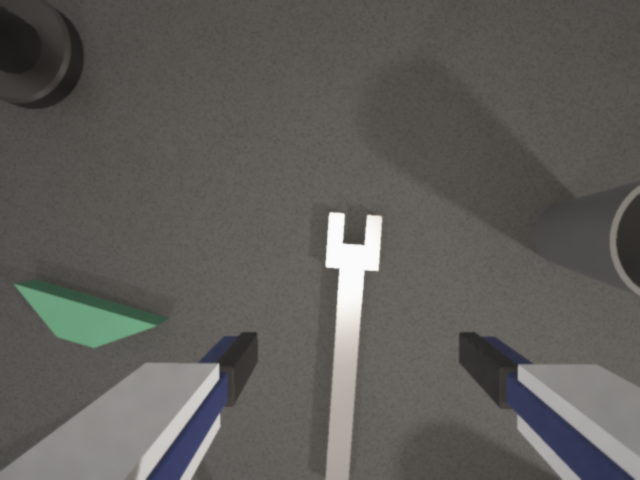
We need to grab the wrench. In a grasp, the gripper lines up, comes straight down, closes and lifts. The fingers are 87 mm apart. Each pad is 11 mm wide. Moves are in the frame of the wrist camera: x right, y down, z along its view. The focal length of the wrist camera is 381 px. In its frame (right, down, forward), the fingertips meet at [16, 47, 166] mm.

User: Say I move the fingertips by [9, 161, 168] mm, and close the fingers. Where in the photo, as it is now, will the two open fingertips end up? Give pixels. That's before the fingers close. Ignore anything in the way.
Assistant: [299, 476] and [399, 478]

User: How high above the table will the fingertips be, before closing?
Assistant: 4 mm

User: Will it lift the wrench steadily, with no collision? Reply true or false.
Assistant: false

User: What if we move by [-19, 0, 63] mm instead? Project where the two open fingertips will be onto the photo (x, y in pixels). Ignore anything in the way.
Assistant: [243, 318] and [388, 318]

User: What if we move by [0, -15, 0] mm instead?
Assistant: [258, 313] and [458, 313]
